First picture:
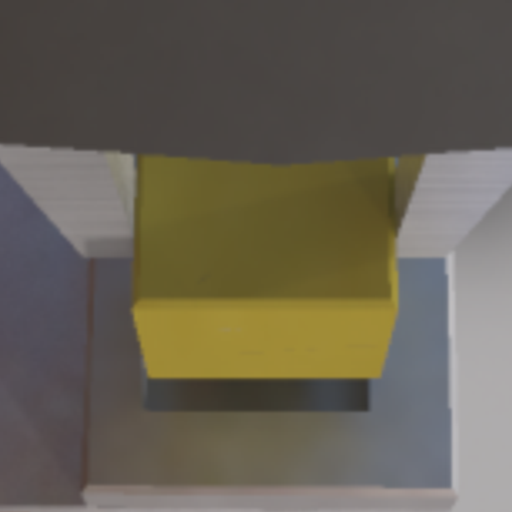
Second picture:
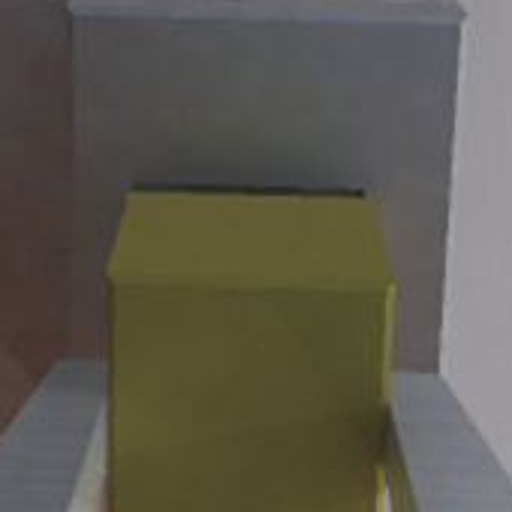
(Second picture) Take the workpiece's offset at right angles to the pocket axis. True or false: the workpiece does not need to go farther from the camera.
False
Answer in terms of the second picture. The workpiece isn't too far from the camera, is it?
No, it isn't.
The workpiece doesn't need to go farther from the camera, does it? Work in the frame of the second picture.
Yes, it does.
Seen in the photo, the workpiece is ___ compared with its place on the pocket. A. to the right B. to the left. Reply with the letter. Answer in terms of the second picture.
A
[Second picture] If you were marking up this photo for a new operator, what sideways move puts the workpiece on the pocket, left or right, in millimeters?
Left, 0.8 mm
